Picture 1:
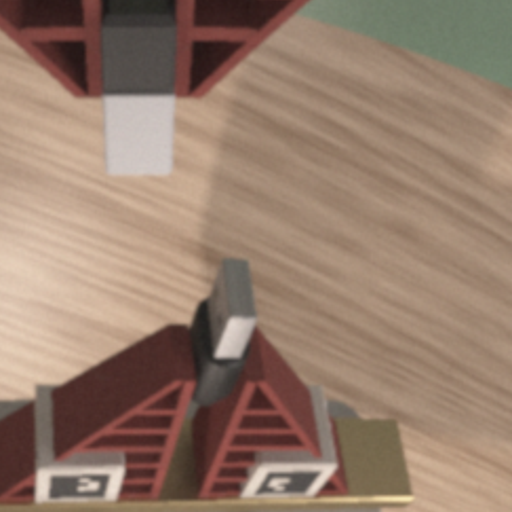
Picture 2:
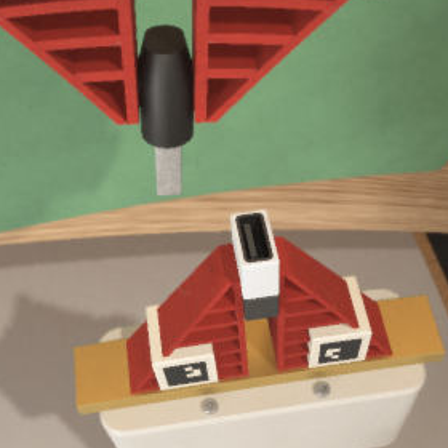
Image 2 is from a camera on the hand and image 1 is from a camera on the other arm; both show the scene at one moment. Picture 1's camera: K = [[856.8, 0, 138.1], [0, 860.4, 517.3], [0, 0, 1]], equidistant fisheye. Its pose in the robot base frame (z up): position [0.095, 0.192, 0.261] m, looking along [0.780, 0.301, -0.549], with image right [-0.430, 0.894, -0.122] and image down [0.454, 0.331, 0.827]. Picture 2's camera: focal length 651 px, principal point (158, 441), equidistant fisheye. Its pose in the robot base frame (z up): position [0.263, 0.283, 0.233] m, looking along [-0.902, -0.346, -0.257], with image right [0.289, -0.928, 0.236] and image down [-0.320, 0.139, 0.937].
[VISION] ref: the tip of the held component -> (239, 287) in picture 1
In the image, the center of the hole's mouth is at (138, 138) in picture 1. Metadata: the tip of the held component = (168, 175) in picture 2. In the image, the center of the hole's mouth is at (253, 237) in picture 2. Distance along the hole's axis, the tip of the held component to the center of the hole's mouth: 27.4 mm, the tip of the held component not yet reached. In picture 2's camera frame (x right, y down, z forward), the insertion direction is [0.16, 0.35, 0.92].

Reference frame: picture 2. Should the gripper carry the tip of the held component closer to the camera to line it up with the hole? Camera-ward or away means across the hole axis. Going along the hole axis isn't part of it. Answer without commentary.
No
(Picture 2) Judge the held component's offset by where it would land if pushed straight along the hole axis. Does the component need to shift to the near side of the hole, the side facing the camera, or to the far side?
far
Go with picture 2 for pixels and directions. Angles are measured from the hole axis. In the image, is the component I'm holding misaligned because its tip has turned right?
No
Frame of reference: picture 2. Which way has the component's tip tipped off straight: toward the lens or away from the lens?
Toward the lens, by 5°.
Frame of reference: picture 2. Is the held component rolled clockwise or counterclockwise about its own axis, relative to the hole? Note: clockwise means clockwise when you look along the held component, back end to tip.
Clockwise
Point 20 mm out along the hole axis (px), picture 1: (138, 239)
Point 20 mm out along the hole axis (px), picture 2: (250, 176)
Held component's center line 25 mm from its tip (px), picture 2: (165, 64)
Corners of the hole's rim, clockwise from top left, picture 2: (238, 218), (260, 214), (270, 257), (247, 260)
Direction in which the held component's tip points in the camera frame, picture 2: [0.03, 0.44, 0.90]
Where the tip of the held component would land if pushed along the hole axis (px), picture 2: (185, 258)
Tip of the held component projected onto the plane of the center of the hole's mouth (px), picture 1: (258, 154)
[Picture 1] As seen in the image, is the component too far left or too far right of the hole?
Too far right
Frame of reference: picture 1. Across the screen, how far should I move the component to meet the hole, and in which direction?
16.3 mm to the left
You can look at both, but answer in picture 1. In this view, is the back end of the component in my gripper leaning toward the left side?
Yes
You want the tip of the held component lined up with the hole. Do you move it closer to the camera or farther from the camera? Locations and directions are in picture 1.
Farther
